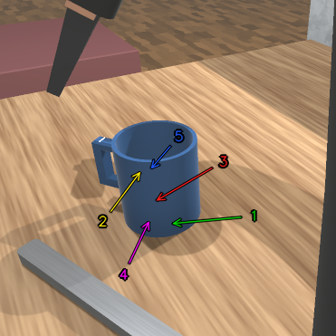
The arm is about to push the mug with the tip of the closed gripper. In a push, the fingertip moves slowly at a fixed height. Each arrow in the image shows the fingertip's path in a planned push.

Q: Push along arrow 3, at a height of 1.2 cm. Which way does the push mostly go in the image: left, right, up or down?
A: left

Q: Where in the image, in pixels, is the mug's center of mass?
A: (153, 181)

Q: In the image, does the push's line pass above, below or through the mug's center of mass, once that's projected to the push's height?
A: Through it

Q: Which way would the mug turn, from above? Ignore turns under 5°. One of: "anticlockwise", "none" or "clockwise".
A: none
